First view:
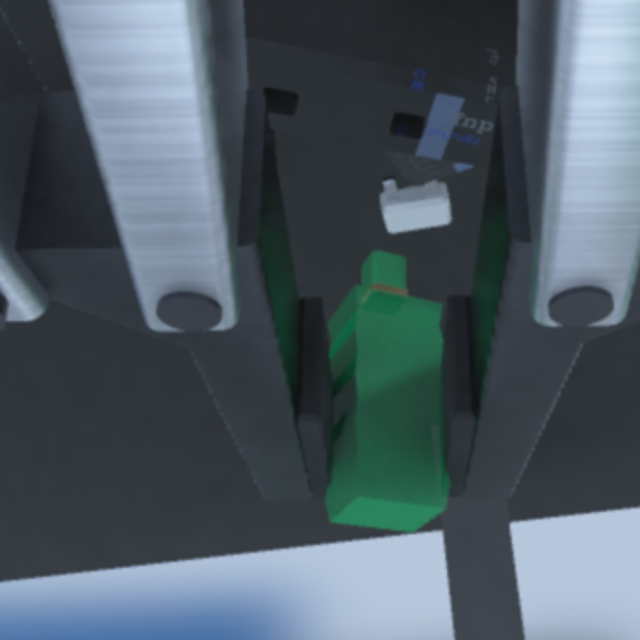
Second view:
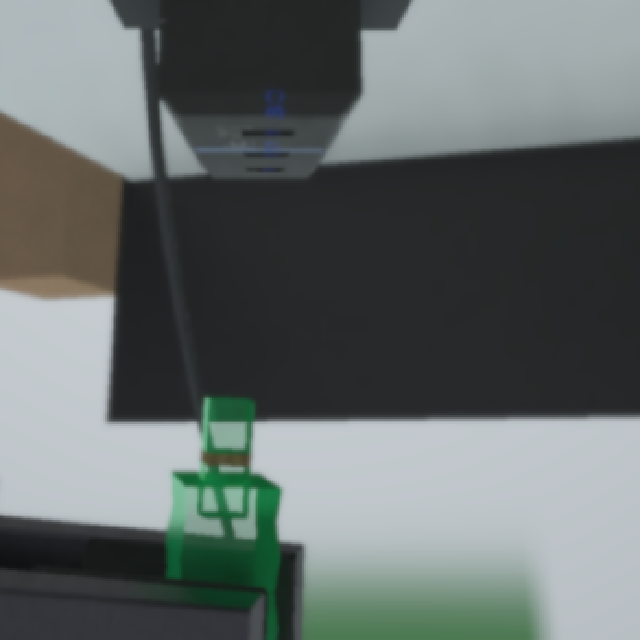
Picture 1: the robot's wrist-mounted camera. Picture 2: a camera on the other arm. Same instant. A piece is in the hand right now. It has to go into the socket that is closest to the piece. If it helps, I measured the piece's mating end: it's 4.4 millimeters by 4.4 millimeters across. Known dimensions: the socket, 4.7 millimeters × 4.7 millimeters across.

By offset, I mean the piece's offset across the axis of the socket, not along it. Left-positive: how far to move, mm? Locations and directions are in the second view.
-4 mm
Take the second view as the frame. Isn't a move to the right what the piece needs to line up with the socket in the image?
Yes
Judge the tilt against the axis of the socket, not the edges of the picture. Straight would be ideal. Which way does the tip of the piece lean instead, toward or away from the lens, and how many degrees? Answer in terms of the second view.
Away from the lens, 4°
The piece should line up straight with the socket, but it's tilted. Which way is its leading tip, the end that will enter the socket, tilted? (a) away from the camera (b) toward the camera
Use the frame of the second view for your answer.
a
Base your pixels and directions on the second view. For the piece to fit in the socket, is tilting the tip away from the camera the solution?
No
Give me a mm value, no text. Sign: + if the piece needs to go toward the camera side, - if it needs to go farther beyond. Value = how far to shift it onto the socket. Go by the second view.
2
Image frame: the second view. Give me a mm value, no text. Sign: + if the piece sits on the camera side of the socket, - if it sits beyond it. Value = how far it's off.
-2
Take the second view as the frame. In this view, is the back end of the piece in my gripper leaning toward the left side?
Yes
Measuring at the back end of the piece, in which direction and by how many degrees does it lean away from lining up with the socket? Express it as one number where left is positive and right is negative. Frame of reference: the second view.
+3°
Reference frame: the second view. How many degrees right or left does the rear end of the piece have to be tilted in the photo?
3° right.
